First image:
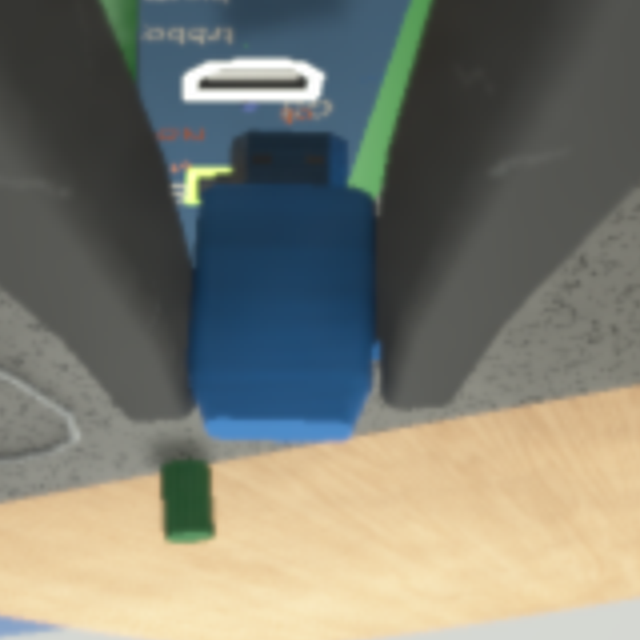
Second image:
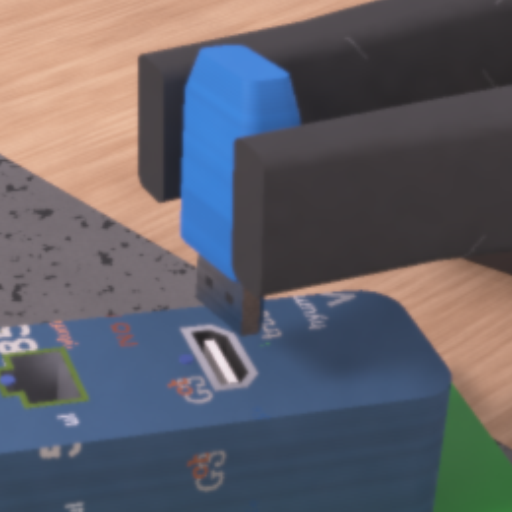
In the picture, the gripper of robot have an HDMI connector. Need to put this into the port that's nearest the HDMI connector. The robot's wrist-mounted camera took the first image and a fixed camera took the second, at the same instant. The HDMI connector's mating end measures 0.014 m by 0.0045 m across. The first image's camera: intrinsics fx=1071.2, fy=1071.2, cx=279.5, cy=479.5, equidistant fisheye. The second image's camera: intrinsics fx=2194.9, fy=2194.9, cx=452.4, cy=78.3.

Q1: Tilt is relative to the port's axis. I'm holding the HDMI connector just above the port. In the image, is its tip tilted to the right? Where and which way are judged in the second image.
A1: Yes
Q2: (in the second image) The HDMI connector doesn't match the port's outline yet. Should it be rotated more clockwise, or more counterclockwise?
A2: It should be rotated more clockwise.
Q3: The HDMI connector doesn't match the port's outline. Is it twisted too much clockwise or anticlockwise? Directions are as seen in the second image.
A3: anticlockwise
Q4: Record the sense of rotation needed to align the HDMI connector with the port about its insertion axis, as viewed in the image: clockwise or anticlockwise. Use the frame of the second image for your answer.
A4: clockwise
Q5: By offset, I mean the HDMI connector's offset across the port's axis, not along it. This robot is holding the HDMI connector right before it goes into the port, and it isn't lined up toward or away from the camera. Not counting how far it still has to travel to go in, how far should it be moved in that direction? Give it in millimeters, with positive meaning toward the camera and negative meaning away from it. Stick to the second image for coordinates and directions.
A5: -4 mm
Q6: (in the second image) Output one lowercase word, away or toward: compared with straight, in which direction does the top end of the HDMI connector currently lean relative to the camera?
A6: away
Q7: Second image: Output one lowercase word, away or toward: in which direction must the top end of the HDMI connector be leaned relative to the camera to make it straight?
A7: toward
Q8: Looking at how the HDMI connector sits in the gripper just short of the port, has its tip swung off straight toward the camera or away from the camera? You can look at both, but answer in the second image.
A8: Its tip has swung 7° toward the camera.
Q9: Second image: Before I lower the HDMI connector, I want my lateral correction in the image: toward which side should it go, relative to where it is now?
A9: The left.
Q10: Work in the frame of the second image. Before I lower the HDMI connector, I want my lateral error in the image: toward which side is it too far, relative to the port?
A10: The right.
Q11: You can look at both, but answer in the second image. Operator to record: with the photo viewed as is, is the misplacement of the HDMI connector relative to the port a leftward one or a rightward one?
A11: Rightward
